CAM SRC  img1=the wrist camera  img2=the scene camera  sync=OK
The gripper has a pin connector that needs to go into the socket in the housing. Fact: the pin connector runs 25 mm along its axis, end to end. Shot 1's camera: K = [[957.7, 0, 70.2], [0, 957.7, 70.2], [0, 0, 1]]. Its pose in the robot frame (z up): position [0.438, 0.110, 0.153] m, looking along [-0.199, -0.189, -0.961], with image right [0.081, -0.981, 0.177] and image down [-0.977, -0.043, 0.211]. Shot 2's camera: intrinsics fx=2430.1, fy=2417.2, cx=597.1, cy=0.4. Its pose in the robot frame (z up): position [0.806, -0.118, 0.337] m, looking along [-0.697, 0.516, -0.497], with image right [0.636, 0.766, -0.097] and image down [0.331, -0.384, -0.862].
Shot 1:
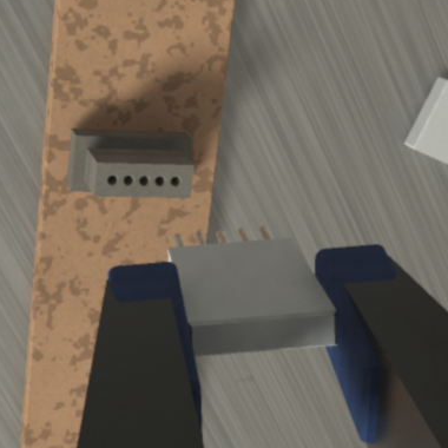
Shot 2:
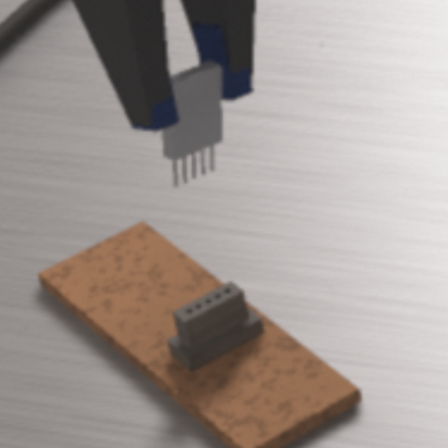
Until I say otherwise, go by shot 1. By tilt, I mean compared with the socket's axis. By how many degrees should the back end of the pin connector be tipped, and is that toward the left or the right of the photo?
10°, toward the right.
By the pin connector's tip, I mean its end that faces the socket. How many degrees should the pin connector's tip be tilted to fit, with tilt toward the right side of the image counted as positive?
-10°
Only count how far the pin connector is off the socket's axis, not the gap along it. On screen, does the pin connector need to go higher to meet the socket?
No
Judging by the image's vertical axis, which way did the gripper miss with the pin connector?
Up
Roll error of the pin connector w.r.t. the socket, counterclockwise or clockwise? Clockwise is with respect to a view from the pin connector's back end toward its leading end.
counterclockwise
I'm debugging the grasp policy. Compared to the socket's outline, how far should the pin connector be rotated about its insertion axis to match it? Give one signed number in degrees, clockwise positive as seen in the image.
10°
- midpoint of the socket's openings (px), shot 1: [144, 180]
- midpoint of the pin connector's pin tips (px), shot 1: [220, 233]
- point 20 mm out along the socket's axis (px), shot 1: [181, 228]
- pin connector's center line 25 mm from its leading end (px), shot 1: [262, 332]
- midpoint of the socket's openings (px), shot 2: [208, 301]
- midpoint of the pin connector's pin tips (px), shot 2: [194, 178]
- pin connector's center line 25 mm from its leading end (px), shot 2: [190, 73]
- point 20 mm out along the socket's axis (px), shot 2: [192, 228]
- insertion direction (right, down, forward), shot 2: [0.10, 0.86, 0.50]
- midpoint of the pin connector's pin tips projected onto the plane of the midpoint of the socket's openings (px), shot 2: [223, 310]
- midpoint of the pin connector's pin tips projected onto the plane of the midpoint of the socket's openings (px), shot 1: [144, 146]
